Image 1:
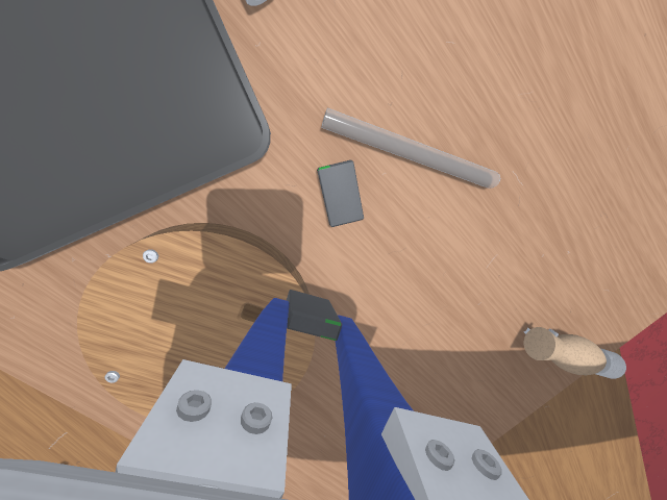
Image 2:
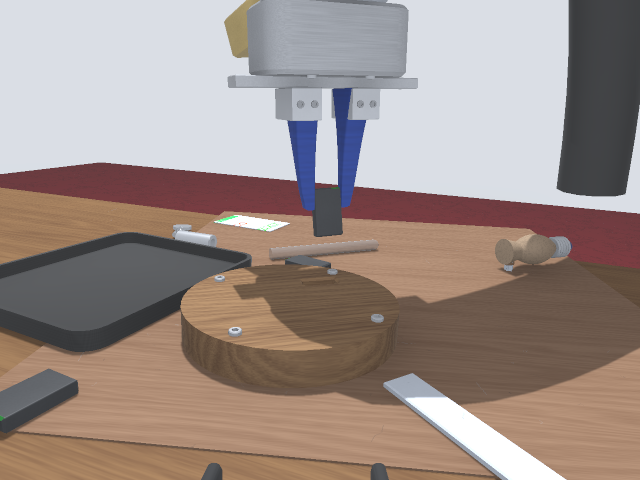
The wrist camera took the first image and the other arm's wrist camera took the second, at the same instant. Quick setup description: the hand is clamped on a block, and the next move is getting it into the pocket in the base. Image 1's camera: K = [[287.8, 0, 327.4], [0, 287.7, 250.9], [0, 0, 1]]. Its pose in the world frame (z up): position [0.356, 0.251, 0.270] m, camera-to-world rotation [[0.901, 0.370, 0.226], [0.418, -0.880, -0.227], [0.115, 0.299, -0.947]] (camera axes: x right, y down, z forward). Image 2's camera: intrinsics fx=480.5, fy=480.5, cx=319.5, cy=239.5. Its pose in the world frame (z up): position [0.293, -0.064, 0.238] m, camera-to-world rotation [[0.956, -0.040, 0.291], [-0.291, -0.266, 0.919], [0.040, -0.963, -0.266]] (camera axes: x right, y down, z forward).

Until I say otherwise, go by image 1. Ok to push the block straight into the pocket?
Not yet. Tilt the block's rear end 11° away from the camera, pivoting on its tip. Roll it 6° clockwise, as seen from its rear end. Shift the block 20 mm left and 20 mm away from the camera. Then slide it straight in.
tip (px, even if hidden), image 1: [307, 301]
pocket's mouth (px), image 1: [261, 318]
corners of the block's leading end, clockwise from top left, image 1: [290, 290], [327, 300], [323, 311], [287, 301]
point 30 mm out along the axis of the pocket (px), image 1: [253, 358]
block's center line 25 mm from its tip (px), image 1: [313, 322]
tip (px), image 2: [328, 235]
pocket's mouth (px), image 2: [320, 281]
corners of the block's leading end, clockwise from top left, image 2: [315, 236], [338, 234], [341, 234], [317, 237]
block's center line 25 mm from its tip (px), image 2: [325, 194]
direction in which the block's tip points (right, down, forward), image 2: [0.07, 0.99, 0.10]
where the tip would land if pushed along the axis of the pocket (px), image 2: [327, 265]
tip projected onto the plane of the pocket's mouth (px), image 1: [305, 282]
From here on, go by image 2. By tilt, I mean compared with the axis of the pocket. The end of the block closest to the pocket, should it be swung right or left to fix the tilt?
It should be swung left.
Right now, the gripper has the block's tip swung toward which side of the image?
Right
